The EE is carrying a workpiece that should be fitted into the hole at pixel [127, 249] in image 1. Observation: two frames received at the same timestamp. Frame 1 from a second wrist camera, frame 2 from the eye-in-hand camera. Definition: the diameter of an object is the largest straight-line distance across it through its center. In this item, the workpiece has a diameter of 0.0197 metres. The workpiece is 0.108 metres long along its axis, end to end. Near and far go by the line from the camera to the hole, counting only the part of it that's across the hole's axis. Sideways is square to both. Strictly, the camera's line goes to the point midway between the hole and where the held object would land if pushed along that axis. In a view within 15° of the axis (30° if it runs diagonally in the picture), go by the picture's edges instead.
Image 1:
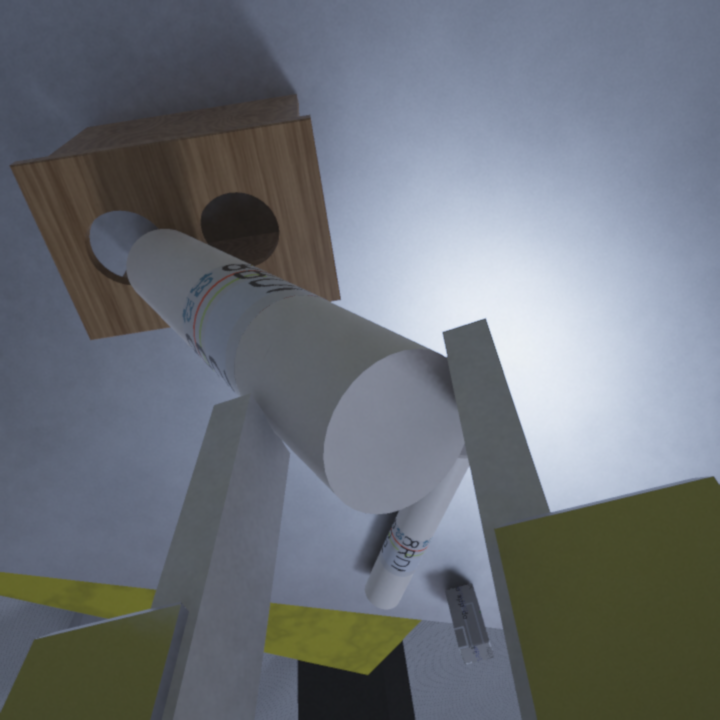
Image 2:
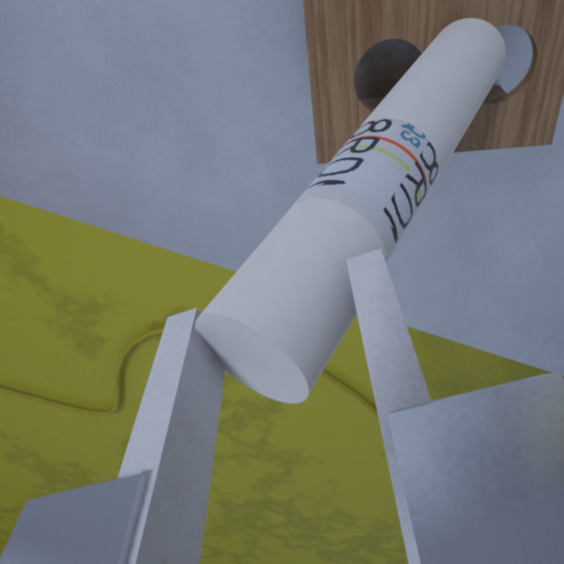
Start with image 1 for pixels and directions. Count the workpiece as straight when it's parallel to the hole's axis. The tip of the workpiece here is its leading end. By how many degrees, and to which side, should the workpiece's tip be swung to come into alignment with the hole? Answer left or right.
14 degrees, right
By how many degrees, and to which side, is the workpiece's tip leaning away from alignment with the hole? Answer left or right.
14 degrees, left
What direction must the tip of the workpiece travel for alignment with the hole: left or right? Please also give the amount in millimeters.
left, 10.1 mm
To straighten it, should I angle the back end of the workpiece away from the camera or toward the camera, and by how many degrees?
Away from the camera, 25 degrees
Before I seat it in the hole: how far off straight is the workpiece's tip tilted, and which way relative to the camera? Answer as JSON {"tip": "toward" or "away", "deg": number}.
{"tip": "away", "deg": 25}
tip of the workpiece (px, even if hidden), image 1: (165, 266)
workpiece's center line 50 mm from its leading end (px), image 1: (228, 311)
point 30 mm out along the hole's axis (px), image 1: (94, 303)
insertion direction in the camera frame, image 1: [-0.09, -0.55, 0.83]
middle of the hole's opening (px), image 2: (497, 66)
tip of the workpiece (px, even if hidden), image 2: (467, 56)
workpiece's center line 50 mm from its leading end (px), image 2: (398, 152)
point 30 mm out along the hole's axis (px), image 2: (532, 99)
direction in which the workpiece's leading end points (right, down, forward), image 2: [0.51, -0.68, 0.53]
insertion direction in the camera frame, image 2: [0.09, -0.62, 0.78]
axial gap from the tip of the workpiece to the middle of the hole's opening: 4.4 mm
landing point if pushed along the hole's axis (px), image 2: (464, 52)
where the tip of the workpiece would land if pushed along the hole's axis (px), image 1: (168, 260)
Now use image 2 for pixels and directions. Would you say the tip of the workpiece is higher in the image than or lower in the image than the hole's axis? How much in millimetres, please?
higher, 3.4 mm
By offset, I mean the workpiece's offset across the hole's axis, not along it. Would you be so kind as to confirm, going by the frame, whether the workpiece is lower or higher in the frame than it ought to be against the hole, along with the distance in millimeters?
Higher, 3.4 mm
